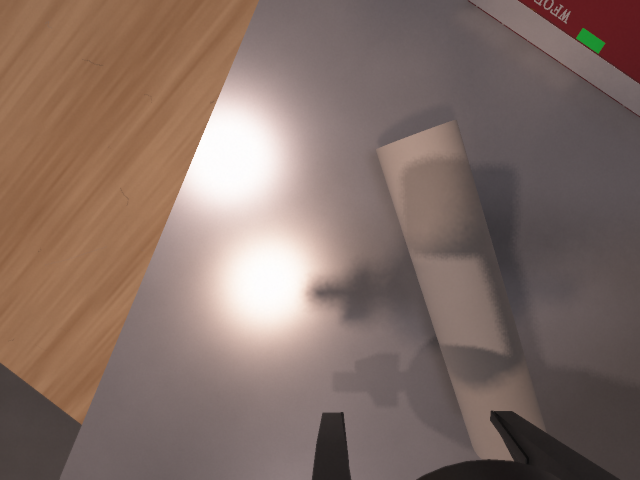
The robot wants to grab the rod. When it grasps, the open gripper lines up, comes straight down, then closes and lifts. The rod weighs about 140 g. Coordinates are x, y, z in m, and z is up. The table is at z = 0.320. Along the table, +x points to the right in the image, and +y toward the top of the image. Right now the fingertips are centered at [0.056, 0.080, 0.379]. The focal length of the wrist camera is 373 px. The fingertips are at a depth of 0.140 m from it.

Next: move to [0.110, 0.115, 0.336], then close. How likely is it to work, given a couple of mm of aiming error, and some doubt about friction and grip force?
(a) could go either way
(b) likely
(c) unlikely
c

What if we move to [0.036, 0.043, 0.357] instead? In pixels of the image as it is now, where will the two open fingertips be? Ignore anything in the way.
[293, 460] and [416, 459]

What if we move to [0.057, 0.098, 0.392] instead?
[349, 390] and [514, 389]
